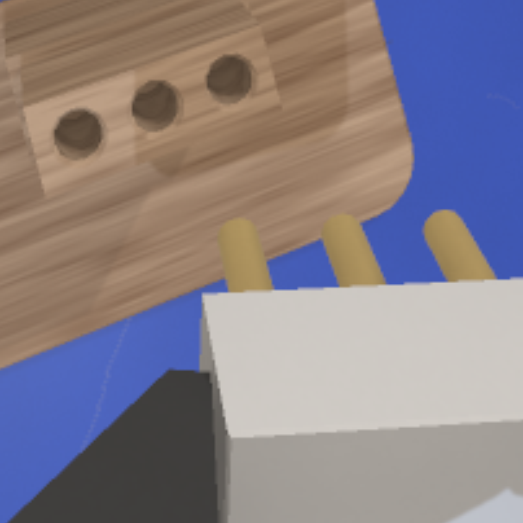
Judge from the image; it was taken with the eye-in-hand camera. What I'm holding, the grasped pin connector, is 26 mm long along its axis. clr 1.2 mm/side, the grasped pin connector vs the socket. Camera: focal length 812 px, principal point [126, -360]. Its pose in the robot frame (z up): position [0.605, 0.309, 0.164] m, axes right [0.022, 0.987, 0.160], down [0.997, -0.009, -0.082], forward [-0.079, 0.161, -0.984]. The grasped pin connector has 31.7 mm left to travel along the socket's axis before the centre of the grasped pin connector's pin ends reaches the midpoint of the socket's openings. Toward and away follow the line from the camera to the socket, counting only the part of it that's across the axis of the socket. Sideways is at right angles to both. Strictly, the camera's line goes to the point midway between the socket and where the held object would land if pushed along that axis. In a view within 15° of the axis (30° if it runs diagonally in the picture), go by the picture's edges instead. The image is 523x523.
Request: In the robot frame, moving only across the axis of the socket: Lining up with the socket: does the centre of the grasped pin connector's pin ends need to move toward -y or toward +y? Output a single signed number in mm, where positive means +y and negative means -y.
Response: -15
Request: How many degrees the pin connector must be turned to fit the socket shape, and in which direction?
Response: 15° counterclockwise
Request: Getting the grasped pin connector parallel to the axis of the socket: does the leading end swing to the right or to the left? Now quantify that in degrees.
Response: left, 9 degrees
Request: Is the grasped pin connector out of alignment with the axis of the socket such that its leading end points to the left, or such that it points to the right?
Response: right
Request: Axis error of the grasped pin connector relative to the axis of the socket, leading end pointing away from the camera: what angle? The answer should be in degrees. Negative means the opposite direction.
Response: -8
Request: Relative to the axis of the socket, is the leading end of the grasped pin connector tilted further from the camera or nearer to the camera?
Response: nearer
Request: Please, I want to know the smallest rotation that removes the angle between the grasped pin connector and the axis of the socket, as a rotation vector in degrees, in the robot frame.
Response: [-5, -11, 0]
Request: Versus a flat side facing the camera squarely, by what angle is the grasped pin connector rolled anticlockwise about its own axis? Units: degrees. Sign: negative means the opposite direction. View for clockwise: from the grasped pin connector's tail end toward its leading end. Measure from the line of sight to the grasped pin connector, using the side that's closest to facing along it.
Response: -23
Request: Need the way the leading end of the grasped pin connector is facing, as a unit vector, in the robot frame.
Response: [-0.19, 0.09, -0.98]
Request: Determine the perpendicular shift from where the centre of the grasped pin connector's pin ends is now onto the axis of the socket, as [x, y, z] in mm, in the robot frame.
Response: [-0.1, -15.2, 0.0]
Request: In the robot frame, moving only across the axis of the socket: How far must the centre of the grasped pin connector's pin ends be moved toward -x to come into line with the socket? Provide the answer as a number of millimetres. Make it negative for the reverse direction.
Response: 0
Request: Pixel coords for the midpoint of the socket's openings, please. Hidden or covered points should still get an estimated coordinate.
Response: [156, 109]
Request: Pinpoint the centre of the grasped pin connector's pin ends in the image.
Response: [341, 232]
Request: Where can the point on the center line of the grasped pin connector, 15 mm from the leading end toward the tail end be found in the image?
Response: [394, 363]
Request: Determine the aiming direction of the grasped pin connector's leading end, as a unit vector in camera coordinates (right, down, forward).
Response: [-0.07, -0.11, 0.99]
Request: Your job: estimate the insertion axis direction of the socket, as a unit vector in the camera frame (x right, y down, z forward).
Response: [-0.16, 0.08, 0.98]
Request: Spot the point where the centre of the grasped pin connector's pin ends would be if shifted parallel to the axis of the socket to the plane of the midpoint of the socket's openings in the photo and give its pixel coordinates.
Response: [254, 100]
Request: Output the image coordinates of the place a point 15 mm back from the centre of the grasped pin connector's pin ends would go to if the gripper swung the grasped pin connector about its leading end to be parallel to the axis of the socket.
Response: [407, 332]
